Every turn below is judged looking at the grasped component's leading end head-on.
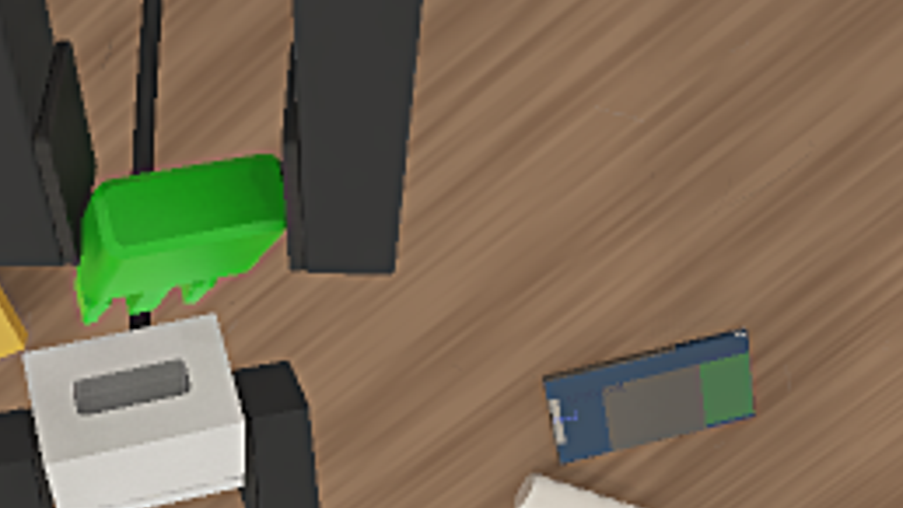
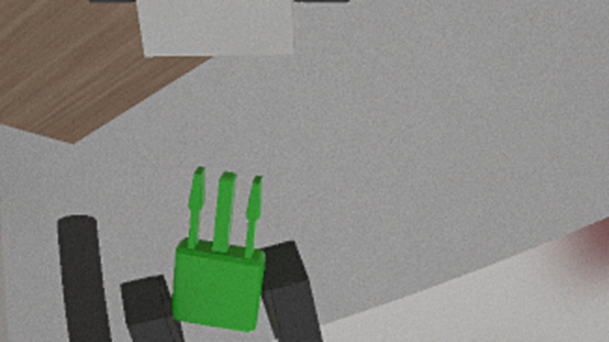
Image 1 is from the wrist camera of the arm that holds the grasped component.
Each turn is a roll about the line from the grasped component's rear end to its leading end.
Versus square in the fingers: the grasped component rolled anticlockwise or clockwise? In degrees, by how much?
clockwise, 17.4°

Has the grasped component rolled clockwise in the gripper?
yes

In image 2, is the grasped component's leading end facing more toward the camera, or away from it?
toward
